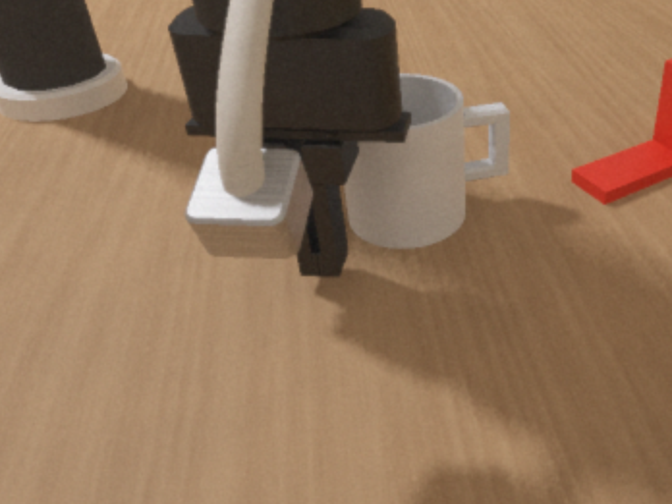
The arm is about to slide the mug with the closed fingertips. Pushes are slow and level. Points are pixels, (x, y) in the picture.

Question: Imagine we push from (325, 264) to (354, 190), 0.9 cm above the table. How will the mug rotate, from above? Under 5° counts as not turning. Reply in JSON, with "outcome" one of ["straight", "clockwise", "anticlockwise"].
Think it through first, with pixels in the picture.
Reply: In the picture, it goes mostly up.
The center of mass is at (414, 166). Projected to the push's height, it's at (416, 199).
The push's line passes left of the center of mass.
Pushing up, left of the center of mass, turns it clockwise.
Answer: {"outcome": "clockwise"}
